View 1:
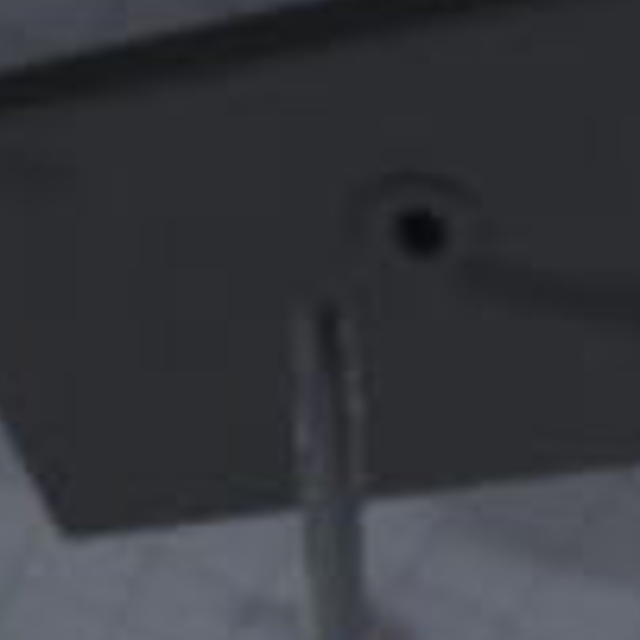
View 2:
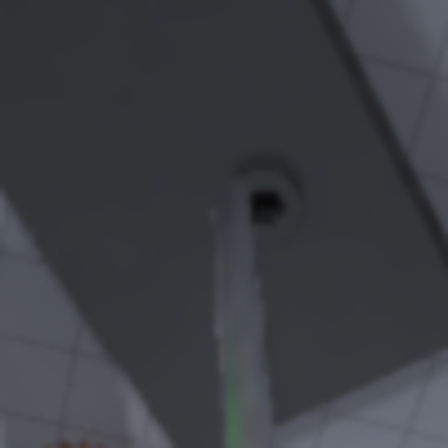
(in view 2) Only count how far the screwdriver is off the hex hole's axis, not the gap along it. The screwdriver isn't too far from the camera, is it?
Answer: No, it isn't.
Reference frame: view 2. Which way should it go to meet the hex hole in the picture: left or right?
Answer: Right
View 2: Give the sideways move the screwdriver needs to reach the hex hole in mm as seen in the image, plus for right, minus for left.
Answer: +4.8 mm
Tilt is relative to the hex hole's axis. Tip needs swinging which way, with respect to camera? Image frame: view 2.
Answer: Away from the camera.
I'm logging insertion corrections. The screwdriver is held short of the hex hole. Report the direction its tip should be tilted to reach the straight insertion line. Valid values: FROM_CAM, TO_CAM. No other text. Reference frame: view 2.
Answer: FROM_CAM
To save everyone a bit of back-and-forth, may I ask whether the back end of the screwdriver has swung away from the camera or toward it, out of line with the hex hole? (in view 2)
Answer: Away
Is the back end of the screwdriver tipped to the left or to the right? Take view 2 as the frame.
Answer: right
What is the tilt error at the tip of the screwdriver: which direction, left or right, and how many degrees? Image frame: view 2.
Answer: Left, 7°
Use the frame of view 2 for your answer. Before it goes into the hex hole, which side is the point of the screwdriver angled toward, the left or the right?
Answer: It's angled toward the left.
